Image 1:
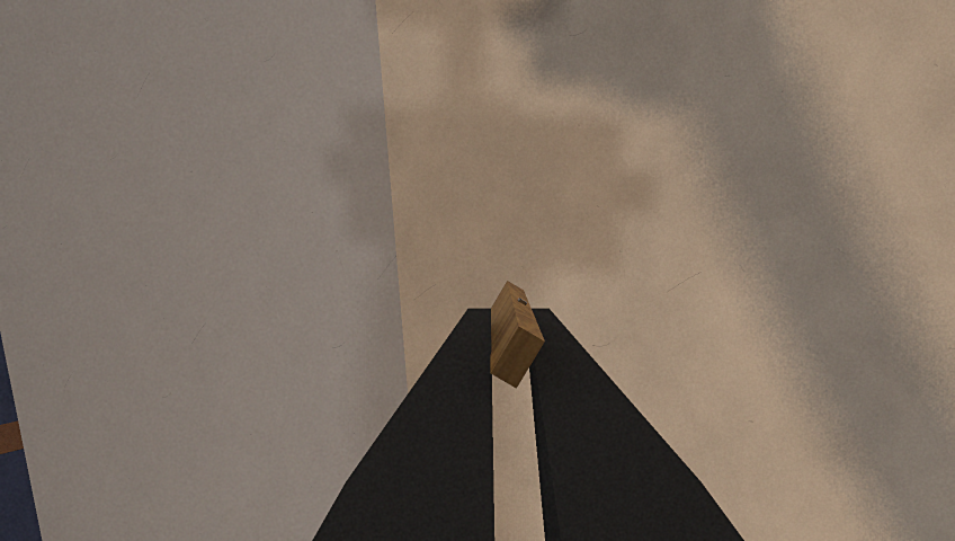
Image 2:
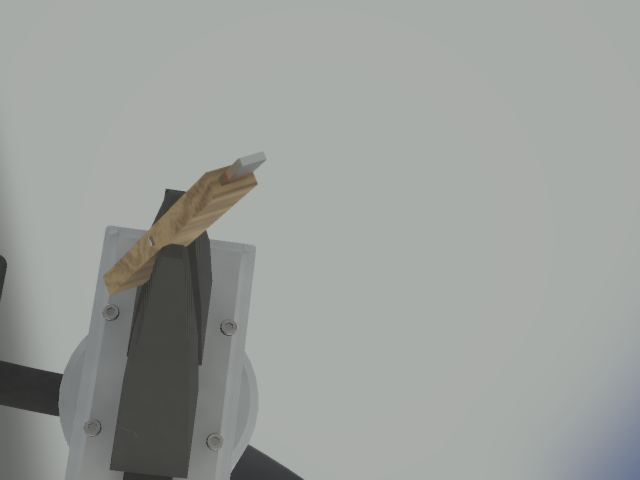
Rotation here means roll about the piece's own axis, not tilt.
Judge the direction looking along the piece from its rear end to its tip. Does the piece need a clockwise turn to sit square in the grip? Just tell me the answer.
No
